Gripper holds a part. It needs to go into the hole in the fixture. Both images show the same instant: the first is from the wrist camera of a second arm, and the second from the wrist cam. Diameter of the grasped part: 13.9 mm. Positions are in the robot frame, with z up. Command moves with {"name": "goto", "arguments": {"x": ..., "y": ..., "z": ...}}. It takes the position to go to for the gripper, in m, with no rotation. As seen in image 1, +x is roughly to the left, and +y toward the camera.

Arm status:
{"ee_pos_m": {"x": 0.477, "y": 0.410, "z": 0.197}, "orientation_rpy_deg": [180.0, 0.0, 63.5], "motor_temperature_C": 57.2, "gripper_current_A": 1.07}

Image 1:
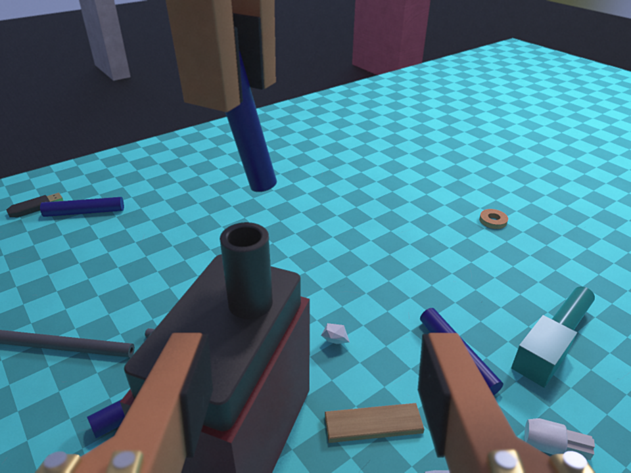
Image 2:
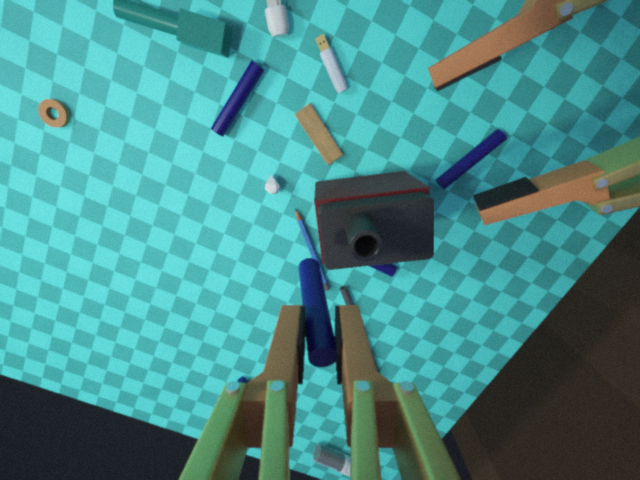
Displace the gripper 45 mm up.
{"name": "goto", "arguments": {"x": 0.477, "y": 0.410, "z": 0.242}}
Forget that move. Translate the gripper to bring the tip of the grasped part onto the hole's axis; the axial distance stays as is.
{"name": "goto", "arguments": {"x": 0.482, "y": 0.449, "z": 0.197}}
